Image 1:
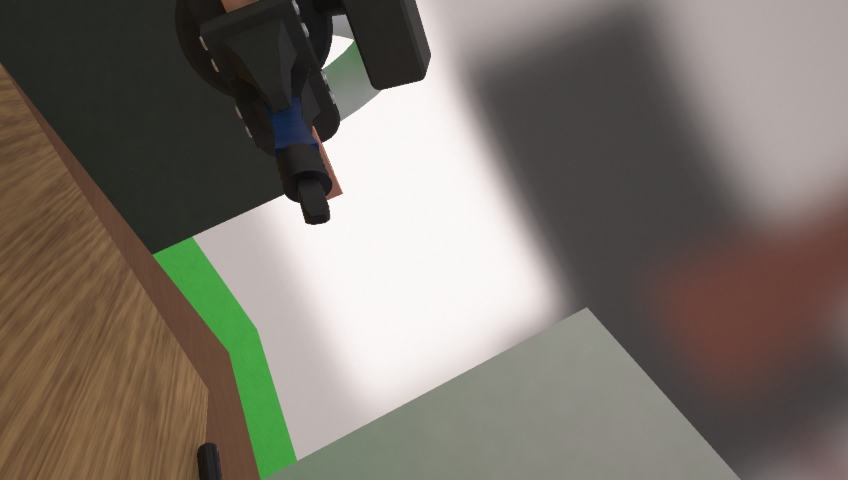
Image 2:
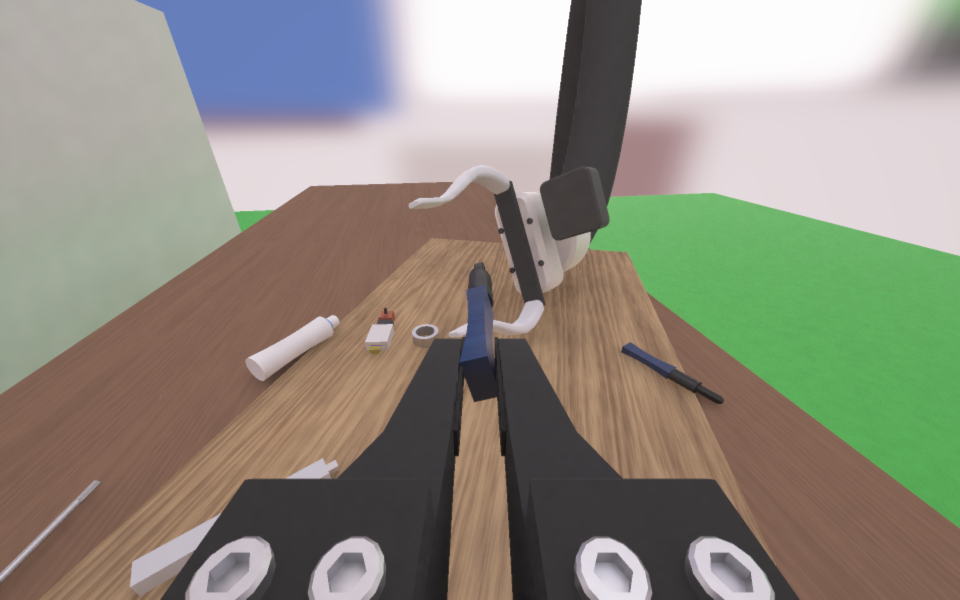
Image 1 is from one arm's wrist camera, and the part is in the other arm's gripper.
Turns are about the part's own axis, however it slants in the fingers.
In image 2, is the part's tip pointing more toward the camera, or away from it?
Away
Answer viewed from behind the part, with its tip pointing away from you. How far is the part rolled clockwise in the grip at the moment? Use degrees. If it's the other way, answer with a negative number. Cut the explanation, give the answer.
-15.8
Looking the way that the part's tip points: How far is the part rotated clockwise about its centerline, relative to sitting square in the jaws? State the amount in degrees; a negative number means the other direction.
-15.8
